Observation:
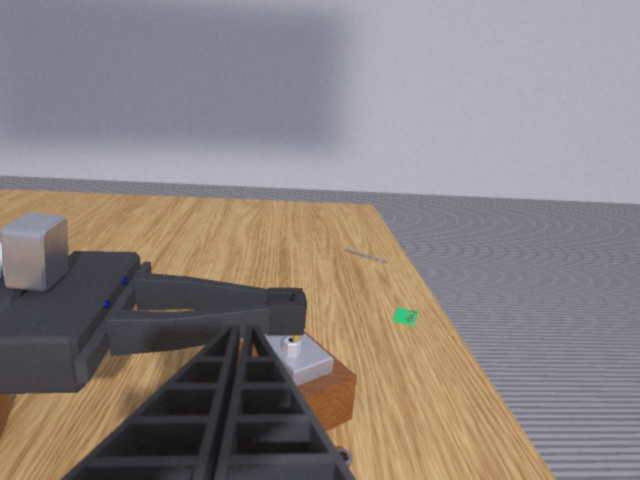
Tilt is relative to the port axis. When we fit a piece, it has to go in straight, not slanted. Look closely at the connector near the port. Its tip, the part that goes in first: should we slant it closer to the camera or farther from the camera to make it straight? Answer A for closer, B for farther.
B

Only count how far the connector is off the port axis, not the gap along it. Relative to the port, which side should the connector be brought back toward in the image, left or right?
Left

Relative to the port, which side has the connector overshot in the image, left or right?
Right

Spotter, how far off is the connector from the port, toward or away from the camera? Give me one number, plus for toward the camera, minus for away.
+9.3 mm

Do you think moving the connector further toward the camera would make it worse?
Yes

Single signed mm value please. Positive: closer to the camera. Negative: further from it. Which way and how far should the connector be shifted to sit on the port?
-9.3
